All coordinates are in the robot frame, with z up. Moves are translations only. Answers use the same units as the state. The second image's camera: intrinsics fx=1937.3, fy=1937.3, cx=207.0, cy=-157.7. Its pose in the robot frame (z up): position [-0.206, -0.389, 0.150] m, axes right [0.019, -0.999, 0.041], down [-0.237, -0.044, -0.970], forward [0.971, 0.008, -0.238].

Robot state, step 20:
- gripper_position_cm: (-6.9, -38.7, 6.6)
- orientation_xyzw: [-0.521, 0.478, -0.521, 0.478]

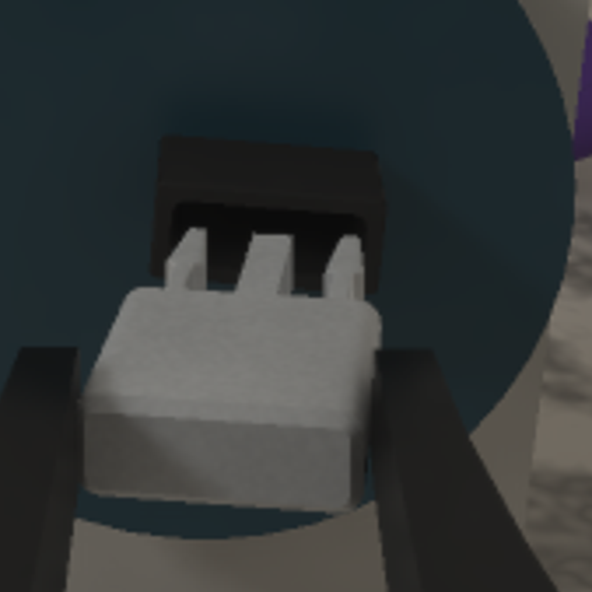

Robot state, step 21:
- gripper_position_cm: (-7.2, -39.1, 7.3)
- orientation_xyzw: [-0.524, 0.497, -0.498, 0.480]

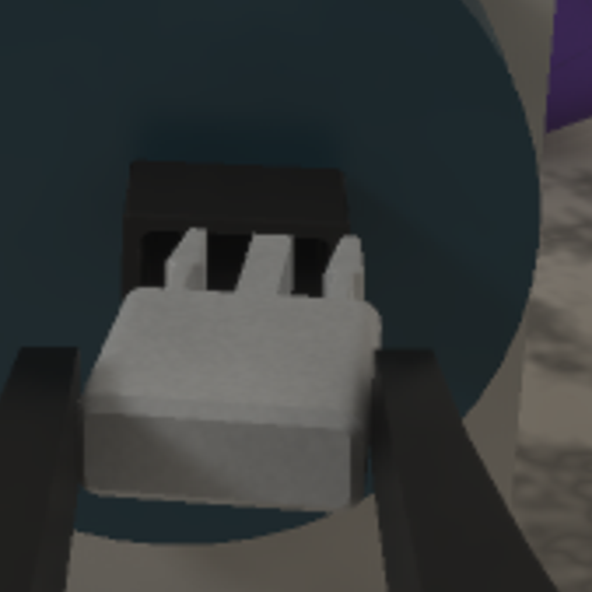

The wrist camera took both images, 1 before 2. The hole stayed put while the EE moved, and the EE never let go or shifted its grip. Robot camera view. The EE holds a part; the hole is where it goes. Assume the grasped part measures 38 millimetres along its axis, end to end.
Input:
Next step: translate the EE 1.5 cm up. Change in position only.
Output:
(0.0, 0.0, 1.5)
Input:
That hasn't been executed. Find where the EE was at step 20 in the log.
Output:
(-6.9, -38.7, 6.6)
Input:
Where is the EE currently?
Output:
(-7.2, -39.1, 7.3)
